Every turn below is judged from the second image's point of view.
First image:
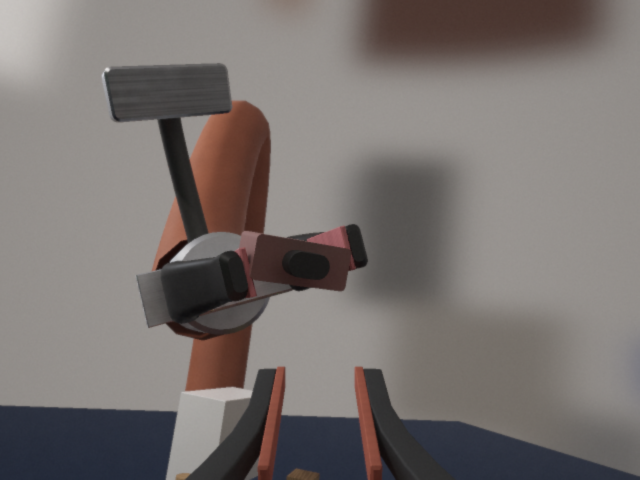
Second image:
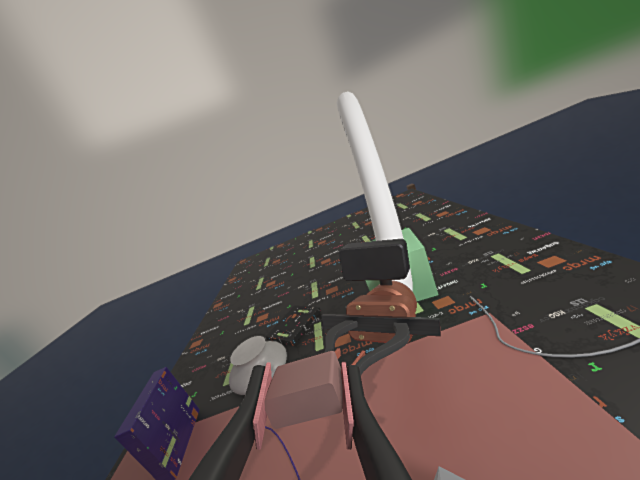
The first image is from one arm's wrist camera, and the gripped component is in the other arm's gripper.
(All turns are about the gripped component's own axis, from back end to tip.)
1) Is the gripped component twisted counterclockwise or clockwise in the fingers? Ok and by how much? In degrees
Counterclockwise, 21°
